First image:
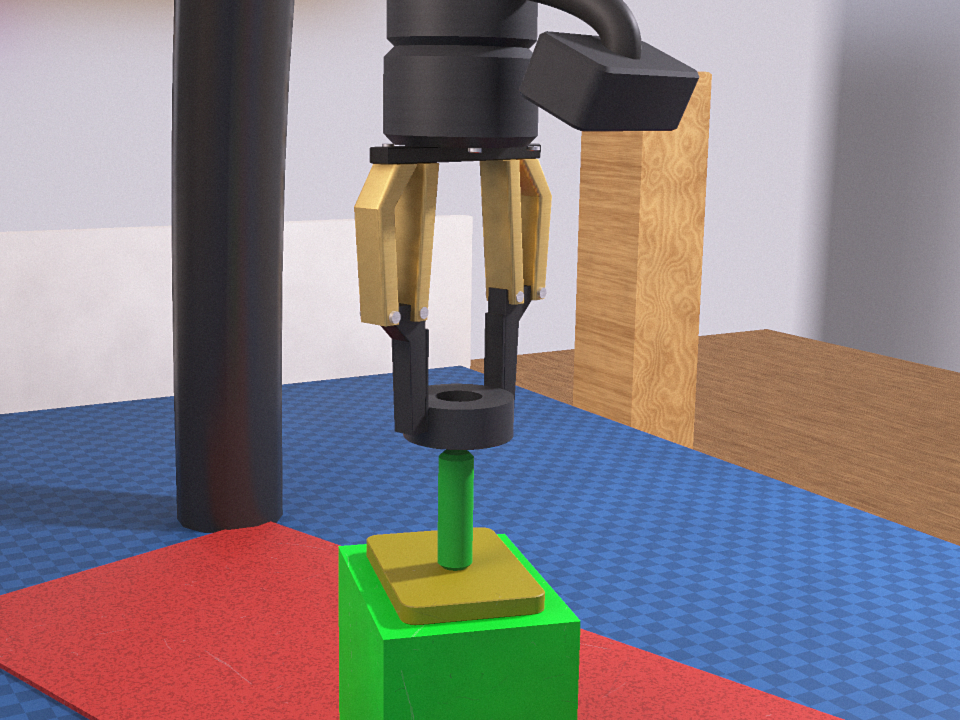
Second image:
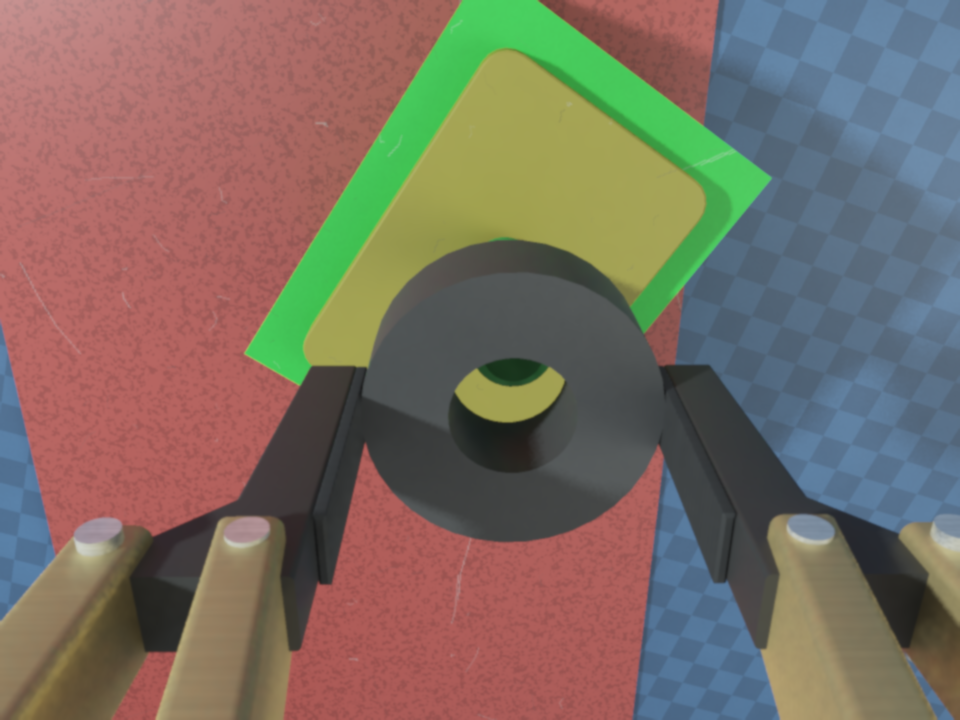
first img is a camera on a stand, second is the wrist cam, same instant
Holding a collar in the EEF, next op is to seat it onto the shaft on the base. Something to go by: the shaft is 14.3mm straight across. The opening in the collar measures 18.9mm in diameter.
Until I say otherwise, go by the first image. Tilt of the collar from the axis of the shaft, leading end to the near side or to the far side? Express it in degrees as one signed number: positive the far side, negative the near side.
0
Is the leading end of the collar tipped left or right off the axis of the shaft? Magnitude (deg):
0°
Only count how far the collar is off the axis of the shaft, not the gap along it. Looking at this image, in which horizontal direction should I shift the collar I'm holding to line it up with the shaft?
To the left.
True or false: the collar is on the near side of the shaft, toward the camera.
False
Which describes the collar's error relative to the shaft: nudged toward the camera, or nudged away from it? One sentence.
It's nudged away from the camera.
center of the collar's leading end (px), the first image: (458, 435)
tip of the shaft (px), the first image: (456, 451)
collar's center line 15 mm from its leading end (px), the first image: (458, 398)
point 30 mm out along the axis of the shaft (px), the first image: (457, 378)
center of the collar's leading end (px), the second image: (508, 370)
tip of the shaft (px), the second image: (513, 354)
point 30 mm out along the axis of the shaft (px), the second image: (522, 442)
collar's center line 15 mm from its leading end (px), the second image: (512, 413)
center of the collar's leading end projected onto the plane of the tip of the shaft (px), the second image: (506, 354)
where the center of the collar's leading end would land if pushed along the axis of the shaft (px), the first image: (458, 451)
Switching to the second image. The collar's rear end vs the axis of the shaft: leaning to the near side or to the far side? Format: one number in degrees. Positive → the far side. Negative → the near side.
0
